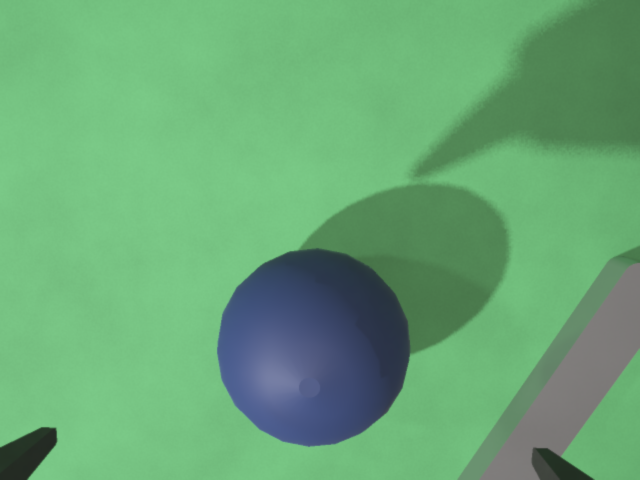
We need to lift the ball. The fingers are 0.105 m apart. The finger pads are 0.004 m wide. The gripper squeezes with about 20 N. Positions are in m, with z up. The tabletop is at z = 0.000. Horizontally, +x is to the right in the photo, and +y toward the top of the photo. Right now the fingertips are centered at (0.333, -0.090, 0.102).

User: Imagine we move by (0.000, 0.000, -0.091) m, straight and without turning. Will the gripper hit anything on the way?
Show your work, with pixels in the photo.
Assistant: Path of the gripper's tip: (292, 444) to (310, 313)
Height above the table: 0.102 m to 0.011 m
After 0.085 m, the body of the gripper hits the ball at (299, 383).
Answer: Yes

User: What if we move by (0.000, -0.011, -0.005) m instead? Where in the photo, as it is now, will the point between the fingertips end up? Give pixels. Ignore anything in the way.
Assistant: (294, 476)

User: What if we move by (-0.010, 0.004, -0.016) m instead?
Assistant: (256, 393)

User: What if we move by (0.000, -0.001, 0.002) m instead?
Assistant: (291, 454)
